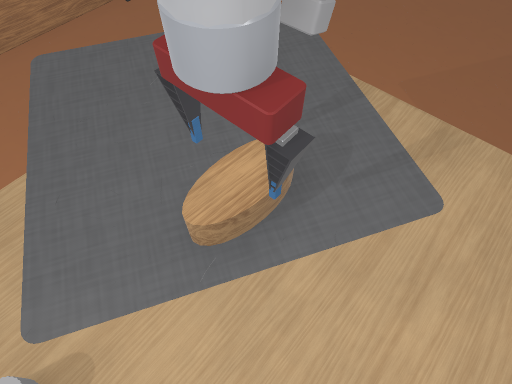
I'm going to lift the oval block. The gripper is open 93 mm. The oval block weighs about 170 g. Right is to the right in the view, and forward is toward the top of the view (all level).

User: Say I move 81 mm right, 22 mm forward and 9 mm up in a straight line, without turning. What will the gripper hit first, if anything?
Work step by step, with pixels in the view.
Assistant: Path of the gripper's tip: (234, 165) to (317, 142)
Height above the table: 47 mm to 56 mm
Nothing is in the way.
Answer: Nothing
